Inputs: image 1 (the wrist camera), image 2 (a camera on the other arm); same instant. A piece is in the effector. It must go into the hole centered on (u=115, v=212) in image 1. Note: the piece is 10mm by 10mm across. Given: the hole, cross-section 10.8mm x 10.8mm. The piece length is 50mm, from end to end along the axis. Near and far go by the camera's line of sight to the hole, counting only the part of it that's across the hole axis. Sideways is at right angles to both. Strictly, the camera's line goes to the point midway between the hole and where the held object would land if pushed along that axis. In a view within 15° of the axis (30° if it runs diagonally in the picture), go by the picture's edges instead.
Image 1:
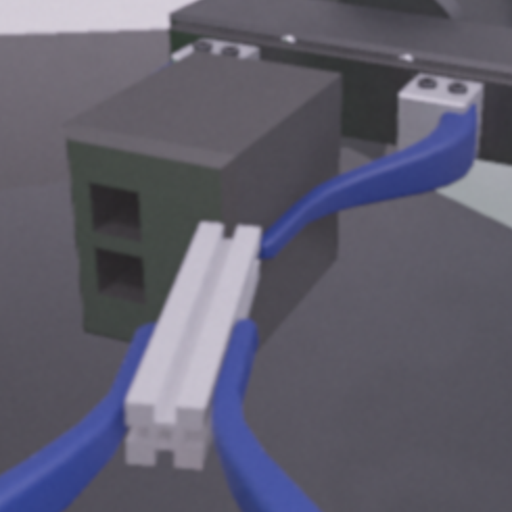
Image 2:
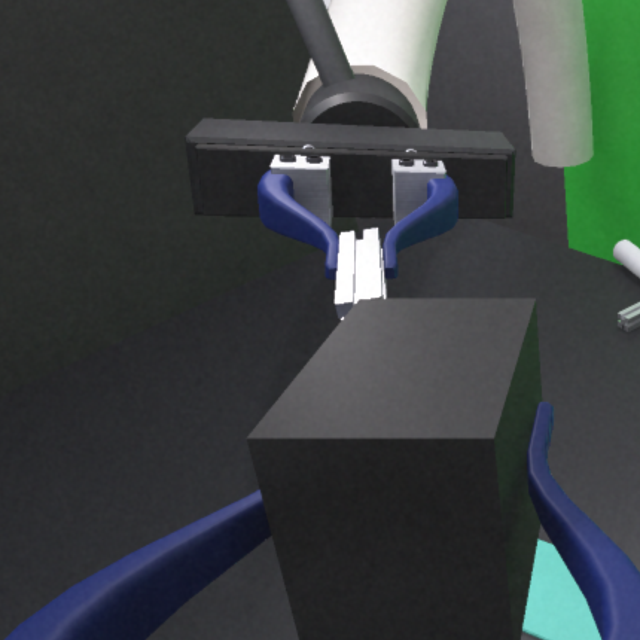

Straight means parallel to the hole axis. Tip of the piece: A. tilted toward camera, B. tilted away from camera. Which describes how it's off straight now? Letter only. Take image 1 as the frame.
B
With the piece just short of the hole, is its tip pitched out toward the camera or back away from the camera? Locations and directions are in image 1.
Back away from the camera
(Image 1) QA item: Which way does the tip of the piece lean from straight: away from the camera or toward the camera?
The tip leans 13° away from the camera.
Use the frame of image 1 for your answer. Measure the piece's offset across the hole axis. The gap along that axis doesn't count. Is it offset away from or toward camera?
Toward
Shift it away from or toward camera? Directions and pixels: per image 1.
Away
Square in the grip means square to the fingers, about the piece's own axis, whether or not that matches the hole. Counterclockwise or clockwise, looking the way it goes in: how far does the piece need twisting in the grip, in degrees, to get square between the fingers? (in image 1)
counterclockwise, 9 degrees
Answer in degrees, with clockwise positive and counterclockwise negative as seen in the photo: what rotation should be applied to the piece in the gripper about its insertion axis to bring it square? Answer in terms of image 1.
-9°
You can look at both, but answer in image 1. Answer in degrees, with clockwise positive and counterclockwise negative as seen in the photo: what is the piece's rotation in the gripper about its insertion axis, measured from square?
+9°
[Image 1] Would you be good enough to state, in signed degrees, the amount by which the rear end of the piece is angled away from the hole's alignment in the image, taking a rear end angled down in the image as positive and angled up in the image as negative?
+13°
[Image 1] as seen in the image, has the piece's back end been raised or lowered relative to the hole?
it's been lowered.
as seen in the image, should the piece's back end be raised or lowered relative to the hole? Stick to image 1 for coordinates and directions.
it should be raised.
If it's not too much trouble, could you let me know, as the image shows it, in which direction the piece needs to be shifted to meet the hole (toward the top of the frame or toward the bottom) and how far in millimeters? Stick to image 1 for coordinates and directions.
Toward the top of the frame, 18.4 mm
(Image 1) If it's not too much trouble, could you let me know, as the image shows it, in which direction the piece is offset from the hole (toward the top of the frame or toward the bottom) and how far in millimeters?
Toward the bottom of the frame, 18.4 mm
